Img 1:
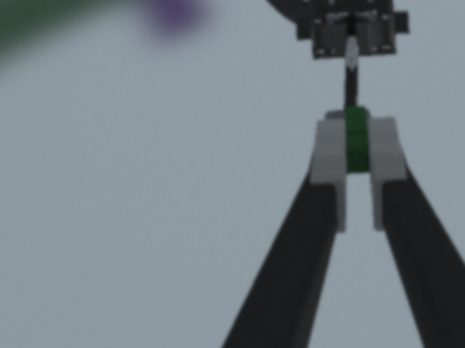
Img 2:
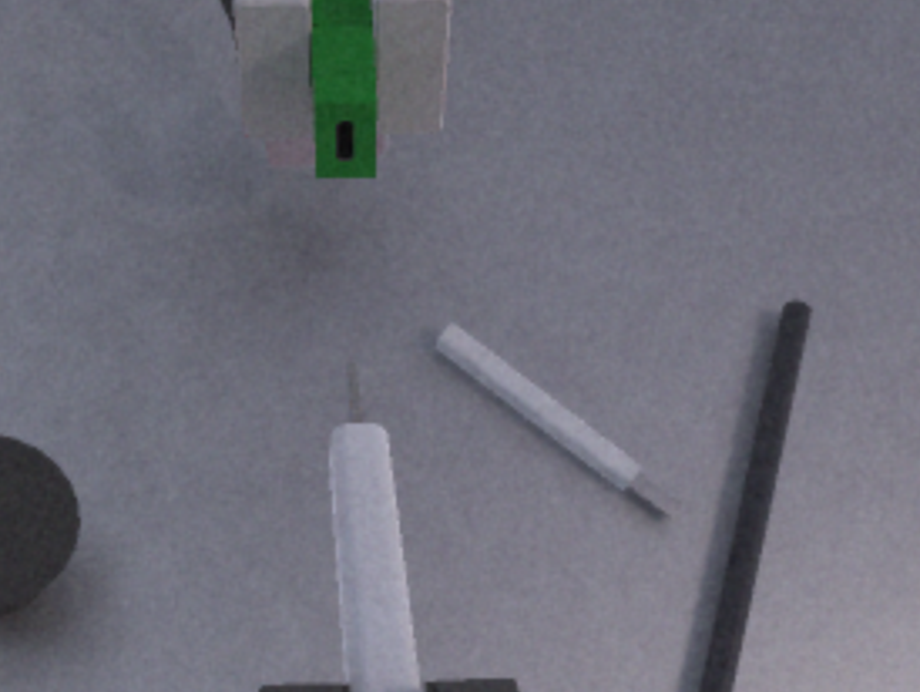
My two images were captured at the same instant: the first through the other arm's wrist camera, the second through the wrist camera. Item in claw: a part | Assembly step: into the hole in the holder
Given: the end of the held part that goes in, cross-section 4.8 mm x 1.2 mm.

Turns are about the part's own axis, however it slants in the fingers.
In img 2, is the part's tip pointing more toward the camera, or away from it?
Away
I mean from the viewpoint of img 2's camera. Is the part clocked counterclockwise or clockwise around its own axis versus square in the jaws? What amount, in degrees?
1° clockwise
